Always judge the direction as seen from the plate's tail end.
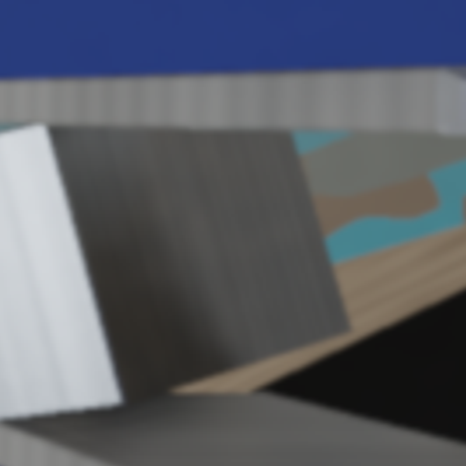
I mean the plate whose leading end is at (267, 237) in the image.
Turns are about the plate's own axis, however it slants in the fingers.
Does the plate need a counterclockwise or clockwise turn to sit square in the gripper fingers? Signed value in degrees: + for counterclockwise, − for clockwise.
-15.4
